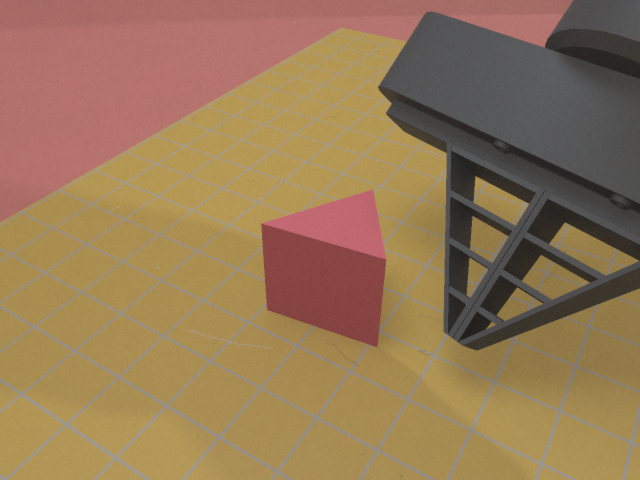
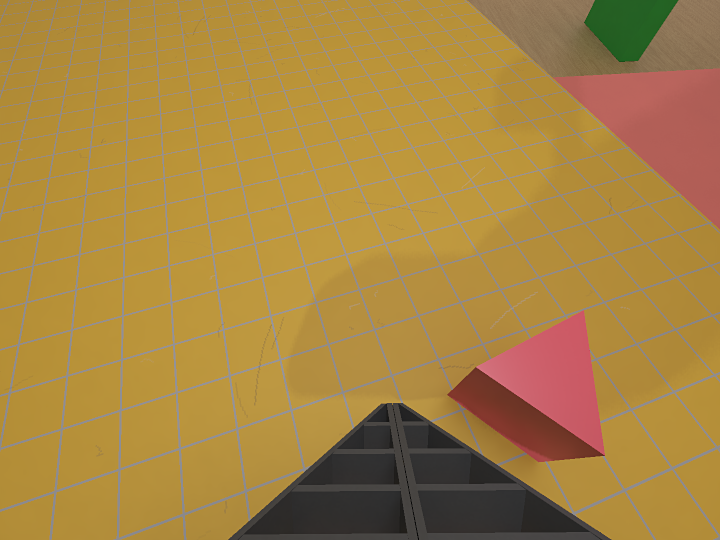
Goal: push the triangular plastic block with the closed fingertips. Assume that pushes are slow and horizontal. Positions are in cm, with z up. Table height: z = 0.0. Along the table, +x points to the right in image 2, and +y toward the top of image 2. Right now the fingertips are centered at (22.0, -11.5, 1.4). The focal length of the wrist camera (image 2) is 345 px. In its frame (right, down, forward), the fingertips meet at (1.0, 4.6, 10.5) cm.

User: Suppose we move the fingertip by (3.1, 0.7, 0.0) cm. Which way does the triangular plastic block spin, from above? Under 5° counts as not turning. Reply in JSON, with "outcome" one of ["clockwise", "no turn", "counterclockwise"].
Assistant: {"outcome": "clockwise"}

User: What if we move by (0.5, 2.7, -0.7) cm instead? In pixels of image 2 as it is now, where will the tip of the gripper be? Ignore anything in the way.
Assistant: (399, 341)

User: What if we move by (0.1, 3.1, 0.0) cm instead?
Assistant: (390, 324)
